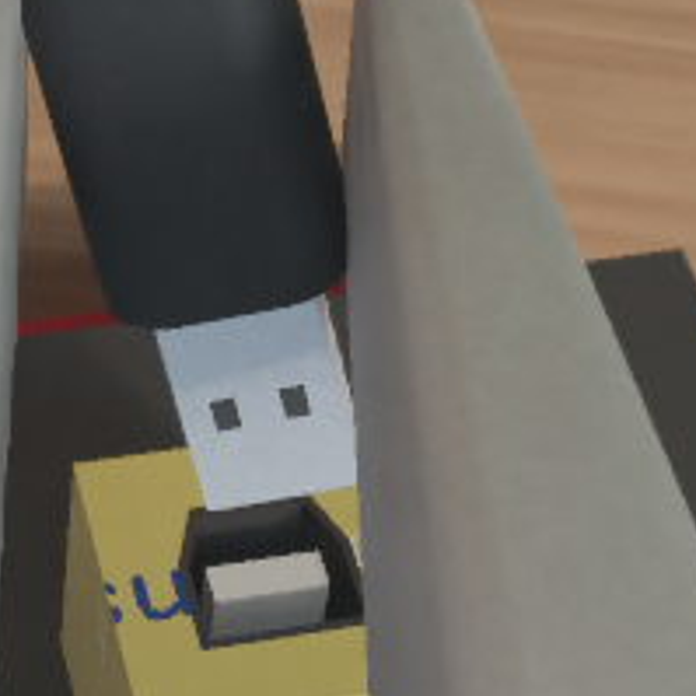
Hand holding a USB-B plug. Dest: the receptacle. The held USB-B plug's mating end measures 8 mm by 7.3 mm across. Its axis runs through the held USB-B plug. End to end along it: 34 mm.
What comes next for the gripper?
Swing the USB-B plug's tail end 20° right and 16° to the near side, pivoting on its leading end. Turn it 14° counterclockwise, as seen from its tail end. Then slide it straight in.
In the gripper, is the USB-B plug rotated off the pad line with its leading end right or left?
right
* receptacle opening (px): (268, 567)
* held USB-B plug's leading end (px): (286, 460)
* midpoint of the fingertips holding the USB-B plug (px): (187, 51)
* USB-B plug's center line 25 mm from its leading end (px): (168, 33)
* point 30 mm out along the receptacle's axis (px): (330, 186)
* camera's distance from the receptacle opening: 14.6 cm
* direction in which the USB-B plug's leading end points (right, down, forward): [0.25, 0.87, 0.42]
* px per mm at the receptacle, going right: 18.6
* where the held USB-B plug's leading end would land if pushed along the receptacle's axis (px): (269, 564)
